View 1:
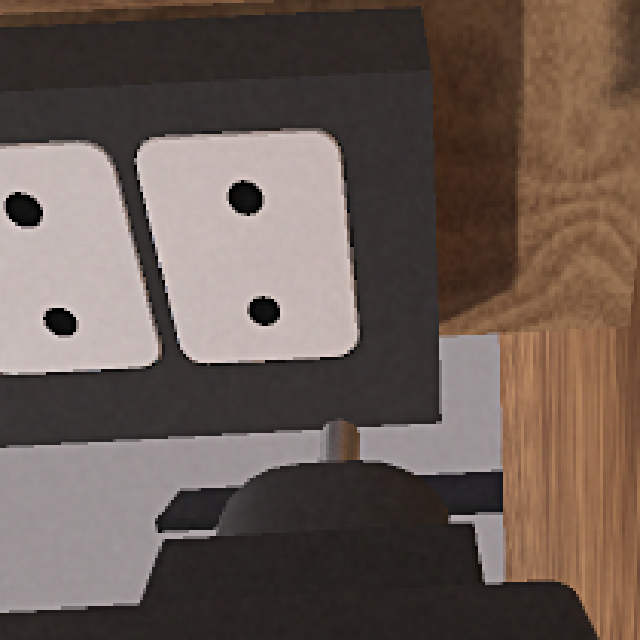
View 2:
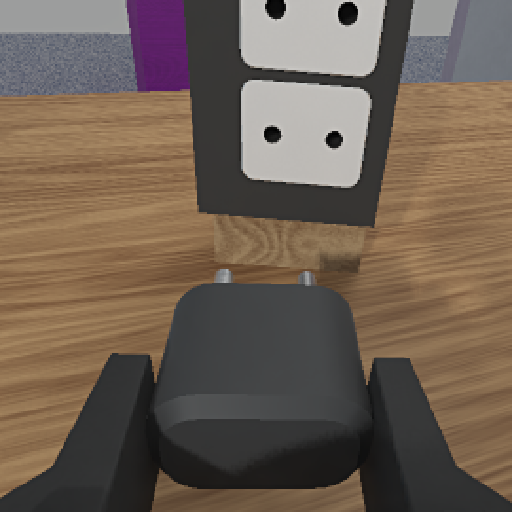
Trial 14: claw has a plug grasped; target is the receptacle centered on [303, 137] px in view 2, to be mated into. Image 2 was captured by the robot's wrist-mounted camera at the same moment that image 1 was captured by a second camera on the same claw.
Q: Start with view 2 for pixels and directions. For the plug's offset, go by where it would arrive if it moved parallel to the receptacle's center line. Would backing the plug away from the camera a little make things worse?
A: Yes
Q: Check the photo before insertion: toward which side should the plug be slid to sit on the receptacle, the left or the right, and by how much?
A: The right, 4 mm
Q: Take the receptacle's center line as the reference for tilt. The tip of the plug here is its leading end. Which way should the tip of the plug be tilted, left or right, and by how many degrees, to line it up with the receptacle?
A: Right, 5 degrees
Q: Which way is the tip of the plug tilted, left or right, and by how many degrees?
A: Left, 5 degrees
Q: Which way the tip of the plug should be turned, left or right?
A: It should be turned to the right.
